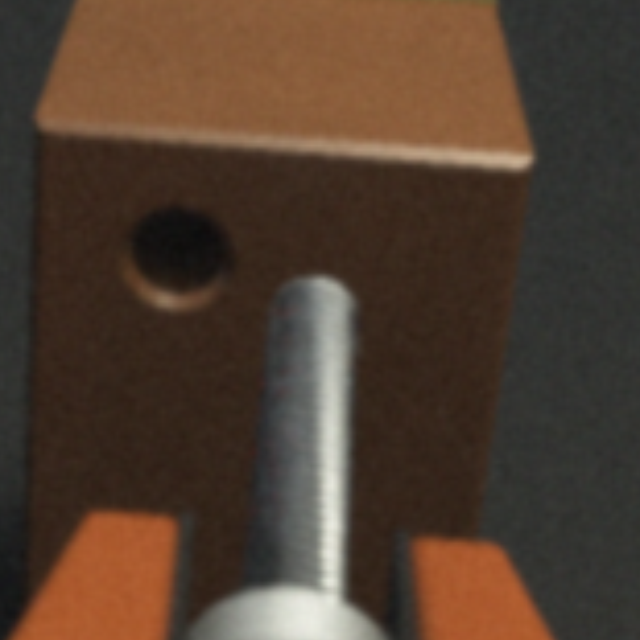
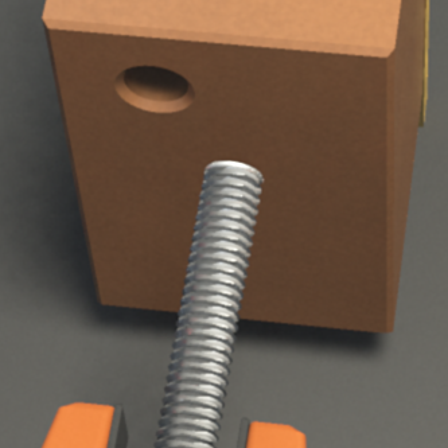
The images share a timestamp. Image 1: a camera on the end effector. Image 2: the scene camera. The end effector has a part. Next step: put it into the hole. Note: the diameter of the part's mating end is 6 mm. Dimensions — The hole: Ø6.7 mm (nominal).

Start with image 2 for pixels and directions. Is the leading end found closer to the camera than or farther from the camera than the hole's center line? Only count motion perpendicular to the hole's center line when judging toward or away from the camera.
closer
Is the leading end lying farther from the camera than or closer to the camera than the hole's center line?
closer
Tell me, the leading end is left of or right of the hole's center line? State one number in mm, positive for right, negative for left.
9.3
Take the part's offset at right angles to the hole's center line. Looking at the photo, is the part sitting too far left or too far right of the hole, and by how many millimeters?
Too far right, 9.3 mm
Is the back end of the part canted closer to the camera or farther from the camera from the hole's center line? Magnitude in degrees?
9° farther
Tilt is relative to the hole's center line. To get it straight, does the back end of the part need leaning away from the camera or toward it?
Toward the camera
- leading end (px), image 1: [314, 311]
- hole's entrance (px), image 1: [177, 258]
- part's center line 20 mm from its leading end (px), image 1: [299, 505]
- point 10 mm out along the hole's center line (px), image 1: [168, 320]
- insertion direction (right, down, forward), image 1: [0.06, -0.44, 0.90]
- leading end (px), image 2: [234, 172]
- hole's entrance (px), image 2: [154, 89]
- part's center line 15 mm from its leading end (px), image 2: [209, 314]
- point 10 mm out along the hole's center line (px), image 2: [138, 171]
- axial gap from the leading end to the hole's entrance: 10.1 mm
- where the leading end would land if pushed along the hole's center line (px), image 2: [248, 88]
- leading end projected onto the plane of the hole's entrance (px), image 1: [314, 249]
